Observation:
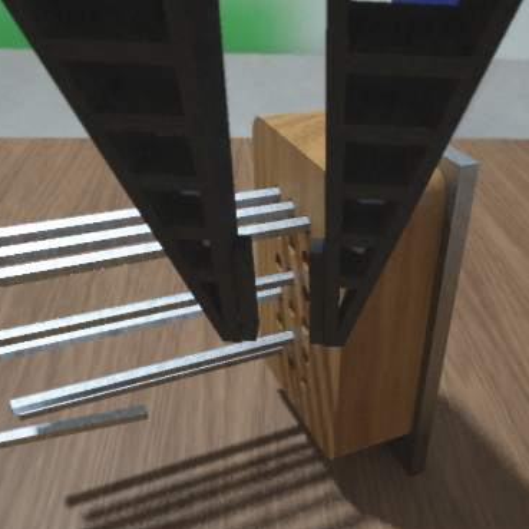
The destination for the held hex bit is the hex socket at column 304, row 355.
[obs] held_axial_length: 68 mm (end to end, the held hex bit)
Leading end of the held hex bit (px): [147, 411]
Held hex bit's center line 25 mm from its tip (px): [22, 435]
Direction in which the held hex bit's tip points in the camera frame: [0.93, -0.17, 0.32]
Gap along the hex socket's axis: 38 mm
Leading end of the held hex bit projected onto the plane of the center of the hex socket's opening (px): [304, 368]

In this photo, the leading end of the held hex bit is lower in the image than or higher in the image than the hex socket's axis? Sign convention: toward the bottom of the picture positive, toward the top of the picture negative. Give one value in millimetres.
3

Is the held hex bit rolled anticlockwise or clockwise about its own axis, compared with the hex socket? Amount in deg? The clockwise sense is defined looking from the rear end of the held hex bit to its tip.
Hard to tell from this view: probably between 31 deg clockwise and 10 deg anticlockwise. A closer look or another angle would help.

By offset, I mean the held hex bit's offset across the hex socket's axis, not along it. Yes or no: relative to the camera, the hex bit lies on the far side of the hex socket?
Yes

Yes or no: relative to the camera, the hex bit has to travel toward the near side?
Yes

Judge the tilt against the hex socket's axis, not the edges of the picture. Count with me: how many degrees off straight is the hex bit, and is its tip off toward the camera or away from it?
4 degrees, toward the camera.

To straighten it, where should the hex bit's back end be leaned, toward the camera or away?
It should be leaned toward the camera.

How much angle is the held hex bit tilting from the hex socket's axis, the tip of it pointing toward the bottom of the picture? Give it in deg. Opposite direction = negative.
4

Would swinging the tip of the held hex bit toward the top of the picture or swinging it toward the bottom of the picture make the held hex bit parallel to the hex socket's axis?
Up
